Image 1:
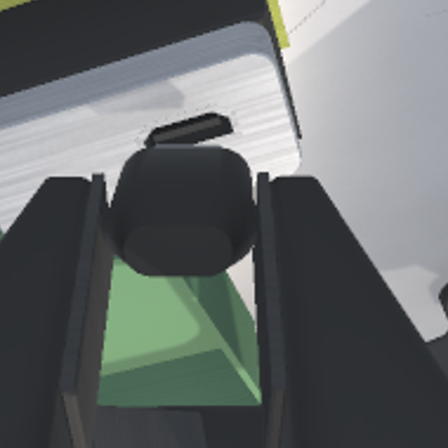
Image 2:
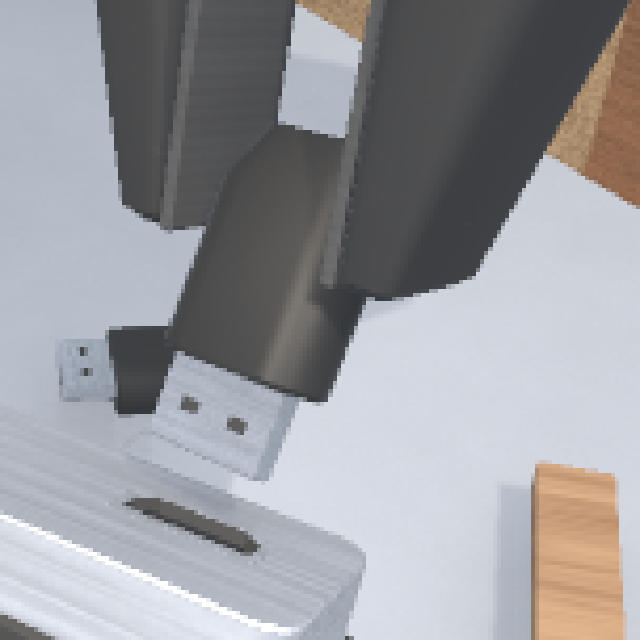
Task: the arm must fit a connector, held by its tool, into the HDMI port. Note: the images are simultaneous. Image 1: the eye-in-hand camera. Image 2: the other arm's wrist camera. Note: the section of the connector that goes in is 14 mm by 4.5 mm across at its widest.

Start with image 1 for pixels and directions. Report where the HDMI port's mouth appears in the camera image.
(186, 132)

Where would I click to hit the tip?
(188, 159)

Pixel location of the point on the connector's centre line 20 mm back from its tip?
(182, 208)

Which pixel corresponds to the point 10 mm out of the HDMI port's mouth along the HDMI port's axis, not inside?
(188, 168)

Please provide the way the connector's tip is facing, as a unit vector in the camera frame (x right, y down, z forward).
[0.04, -0.41, 0.91]

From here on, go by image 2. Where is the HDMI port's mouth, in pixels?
(194, 523)

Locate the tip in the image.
(211, 457)

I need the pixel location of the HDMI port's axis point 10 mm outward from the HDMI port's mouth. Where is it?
(215, 434)

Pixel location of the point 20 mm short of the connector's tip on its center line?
(281, 269)

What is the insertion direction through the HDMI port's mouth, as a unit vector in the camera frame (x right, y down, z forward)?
[-0.19, 0.91, 0.37]

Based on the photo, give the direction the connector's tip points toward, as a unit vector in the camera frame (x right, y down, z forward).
[-0.34, 0.93, 0.12]

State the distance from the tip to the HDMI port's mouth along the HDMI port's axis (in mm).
7.5

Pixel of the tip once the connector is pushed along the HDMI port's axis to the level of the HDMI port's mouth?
(195, 523)

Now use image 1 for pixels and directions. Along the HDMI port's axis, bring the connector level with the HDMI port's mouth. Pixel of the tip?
(187, 132)

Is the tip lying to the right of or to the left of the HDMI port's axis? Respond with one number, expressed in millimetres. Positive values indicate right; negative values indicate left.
0.1

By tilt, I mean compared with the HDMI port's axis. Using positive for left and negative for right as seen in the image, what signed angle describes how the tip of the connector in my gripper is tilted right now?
-2.9°

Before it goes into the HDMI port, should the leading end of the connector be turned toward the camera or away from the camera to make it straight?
toward

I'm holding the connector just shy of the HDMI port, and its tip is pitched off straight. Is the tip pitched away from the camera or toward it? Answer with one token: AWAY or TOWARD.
AWAY

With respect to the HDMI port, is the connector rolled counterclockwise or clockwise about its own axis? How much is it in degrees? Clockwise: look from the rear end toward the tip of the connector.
17.3° clockwise

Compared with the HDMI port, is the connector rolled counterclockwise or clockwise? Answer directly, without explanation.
Clockwise
